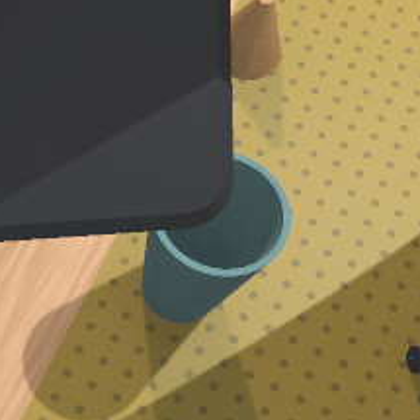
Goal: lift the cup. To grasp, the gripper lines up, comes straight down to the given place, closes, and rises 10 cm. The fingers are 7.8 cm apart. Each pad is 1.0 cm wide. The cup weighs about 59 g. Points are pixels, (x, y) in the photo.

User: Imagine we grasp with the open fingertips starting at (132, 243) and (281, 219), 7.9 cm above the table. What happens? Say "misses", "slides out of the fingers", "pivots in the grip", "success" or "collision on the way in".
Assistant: success
